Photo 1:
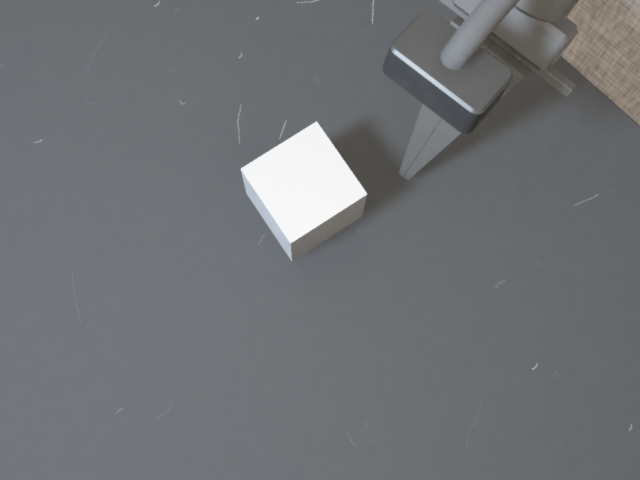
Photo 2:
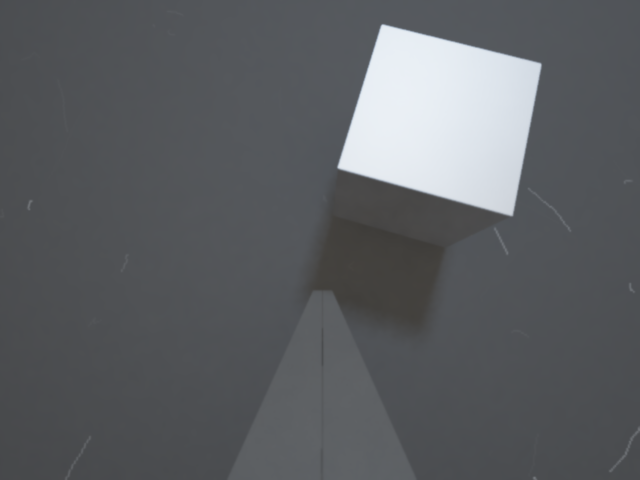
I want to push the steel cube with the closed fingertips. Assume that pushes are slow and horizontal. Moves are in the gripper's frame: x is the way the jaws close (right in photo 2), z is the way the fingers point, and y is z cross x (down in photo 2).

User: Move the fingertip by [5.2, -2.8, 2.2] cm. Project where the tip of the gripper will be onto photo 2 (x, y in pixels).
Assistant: [434, 217]

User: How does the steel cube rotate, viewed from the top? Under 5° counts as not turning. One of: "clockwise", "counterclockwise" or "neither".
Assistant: counterclockwise

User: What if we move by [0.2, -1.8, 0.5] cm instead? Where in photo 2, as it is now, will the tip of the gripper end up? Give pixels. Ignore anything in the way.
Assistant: [326, 253]
